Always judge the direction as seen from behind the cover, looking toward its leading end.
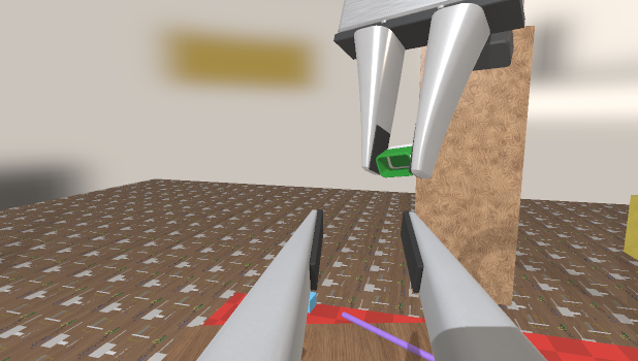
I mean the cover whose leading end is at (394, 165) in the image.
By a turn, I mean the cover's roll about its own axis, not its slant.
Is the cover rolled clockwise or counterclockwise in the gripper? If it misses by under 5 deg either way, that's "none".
Clockwise
